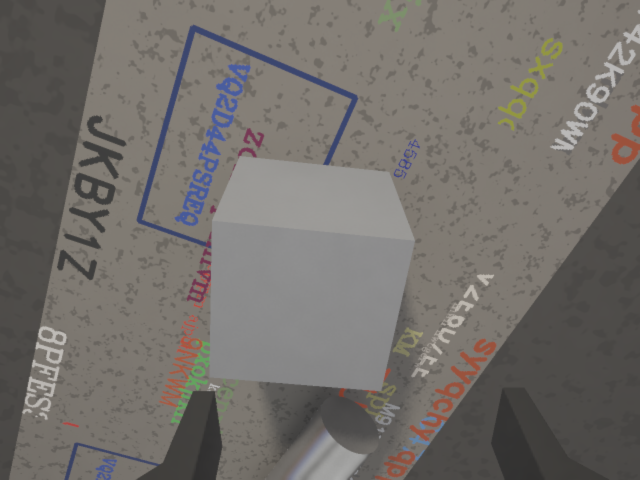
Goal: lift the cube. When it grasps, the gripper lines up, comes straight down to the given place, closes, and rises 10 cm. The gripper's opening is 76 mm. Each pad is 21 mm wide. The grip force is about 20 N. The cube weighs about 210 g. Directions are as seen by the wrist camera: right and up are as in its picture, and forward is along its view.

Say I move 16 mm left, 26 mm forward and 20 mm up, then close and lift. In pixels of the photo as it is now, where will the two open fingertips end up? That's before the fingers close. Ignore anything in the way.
(185, 330) and (419, 327)

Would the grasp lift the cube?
No.

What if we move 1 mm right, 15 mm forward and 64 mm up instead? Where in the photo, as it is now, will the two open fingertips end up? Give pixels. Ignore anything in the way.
(230, 190) and (480, 188)

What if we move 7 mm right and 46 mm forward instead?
(264, 374) and (472, 372)
